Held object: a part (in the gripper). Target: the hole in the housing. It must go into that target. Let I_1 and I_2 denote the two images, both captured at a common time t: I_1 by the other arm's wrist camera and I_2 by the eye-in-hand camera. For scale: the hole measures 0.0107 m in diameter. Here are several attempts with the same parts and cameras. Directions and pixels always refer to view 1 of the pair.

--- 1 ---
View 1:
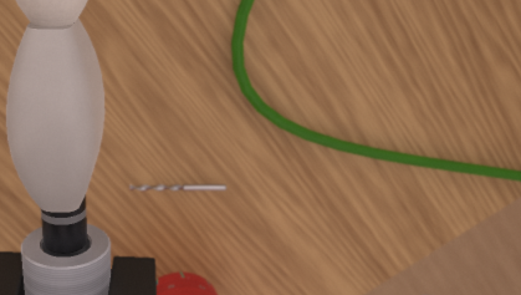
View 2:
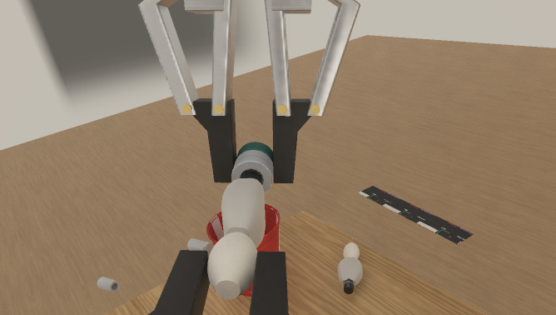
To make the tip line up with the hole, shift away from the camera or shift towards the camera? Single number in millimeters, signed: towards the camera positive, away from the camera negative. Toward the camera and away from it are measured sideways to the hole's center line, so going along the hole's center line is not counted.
0
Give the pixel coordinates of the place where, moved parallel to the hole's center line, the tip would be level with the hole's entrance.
[65, 242]

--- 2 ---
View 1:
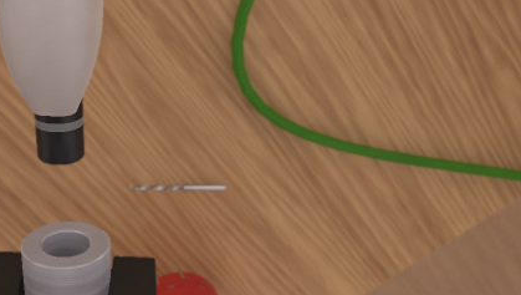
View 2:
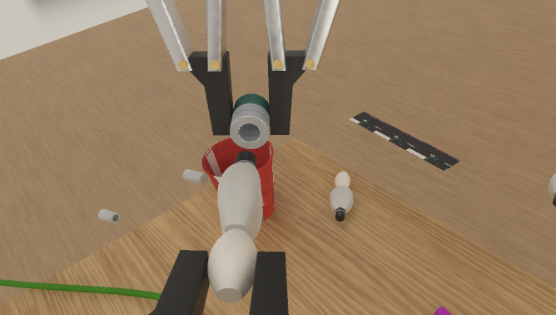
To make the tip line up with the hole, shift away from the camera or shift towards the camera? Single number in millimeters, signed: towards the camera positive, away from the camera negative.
0
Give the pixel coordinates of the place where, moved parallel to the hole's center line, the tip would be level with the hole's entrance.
[65, 243]

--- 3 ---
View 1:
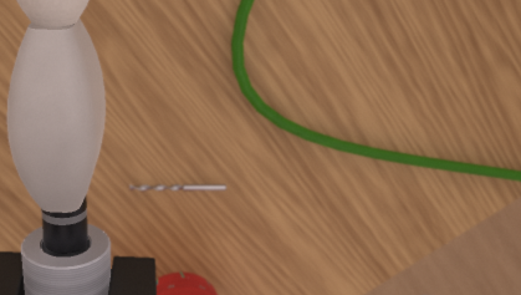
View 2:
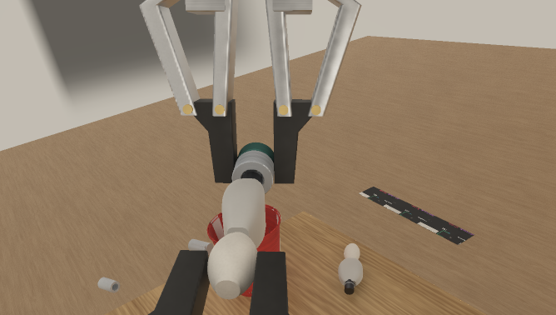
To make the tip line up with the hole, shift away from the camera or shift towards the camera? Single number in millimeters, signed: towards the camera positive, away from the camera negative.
0
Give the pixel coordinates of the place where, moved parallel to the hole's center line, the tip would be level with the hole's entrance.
[65, 242]

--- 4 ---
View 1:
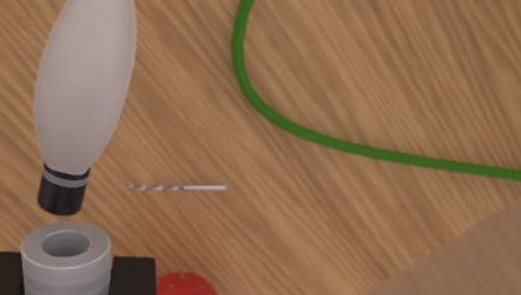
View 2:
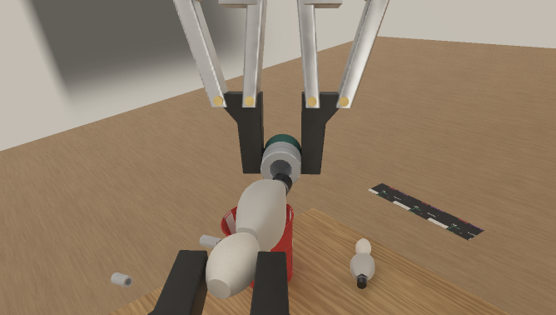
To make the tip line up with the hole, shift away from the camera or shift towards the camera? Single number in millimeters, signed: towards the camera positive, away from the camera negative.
2
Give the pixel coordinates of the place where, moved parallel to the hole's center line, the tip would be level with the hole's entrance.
[60, 239]

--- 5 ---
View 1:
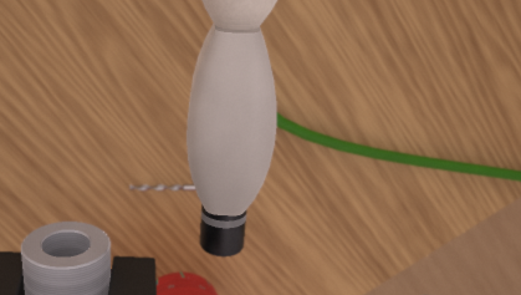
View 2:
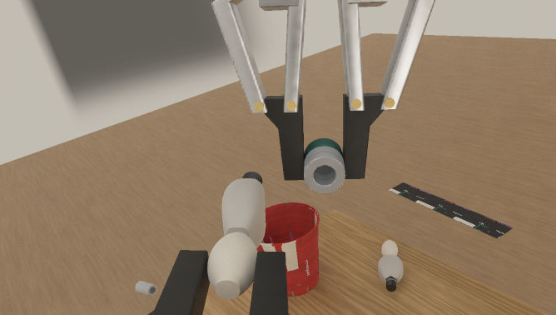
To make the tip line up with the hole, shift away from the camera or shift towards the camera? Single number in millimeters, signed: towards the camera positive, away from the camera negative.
-1
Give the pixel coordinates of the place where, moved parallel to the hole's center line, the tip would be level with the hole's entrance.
[221, 245]
